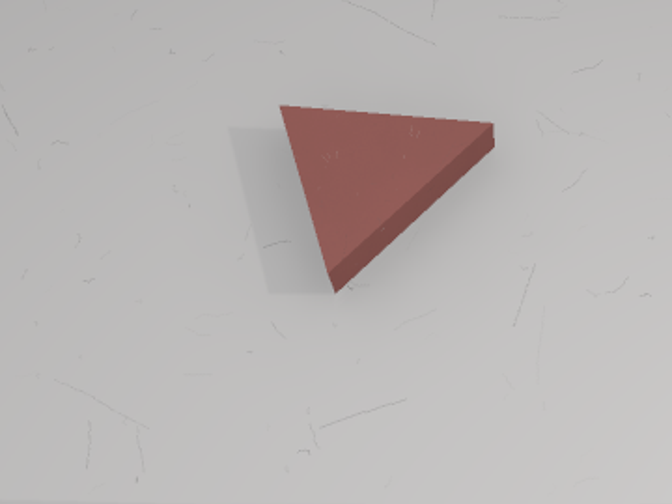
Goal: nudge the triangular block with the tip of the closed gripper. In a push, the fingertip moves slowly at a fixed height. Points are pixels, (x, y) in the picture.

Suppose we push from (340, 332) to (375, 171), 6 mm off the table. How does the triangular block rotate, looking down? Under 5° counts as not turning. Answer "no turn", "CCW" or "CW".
CW
